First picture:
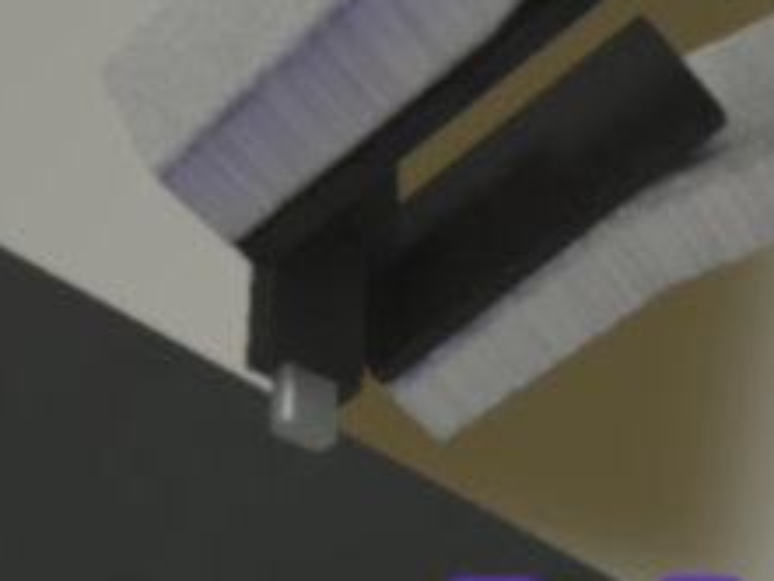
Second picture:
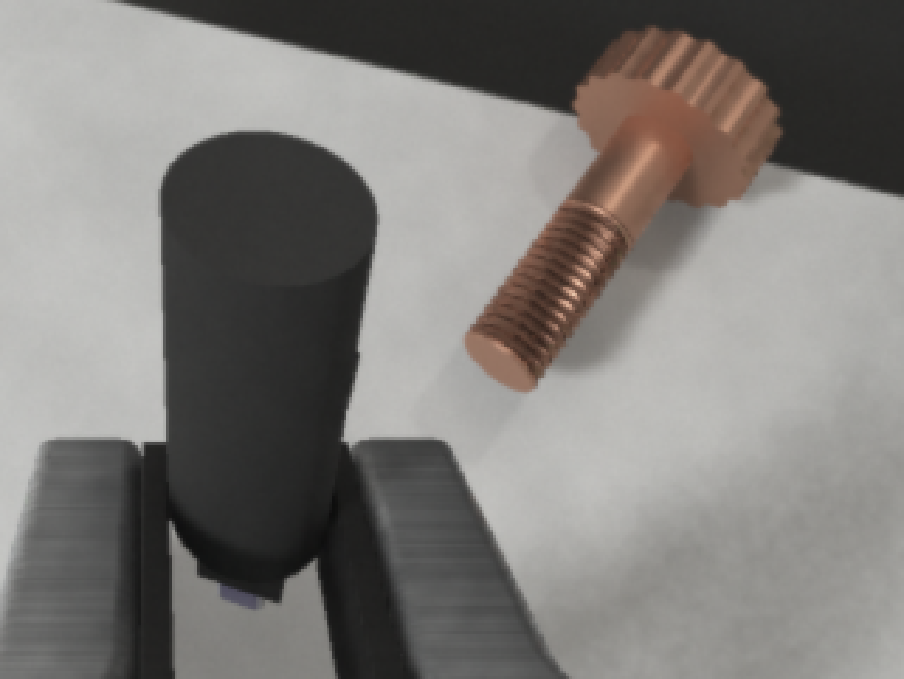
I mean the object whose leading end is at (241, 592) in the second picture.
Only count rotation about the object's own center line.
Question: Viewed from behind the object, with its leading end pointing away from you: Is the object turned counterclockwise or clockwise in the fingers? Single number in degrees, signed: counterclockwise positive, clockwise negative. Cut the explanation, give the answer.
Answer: -18.9

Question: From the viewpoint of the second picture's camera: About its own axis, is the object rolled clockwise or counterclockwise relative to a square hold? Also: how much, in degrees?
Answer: 18.9° clockwise
